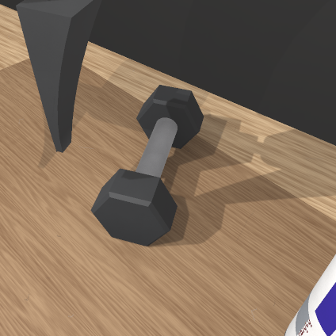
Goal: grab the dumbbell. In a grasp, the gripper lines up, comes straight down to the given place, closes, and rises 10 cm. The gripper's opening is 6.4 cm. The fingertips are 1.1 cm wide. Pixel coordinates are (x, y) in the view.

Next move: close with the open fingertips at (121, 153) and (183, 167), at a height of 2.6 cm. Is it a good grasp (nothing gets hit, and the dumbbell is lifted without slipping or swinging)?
Yes.
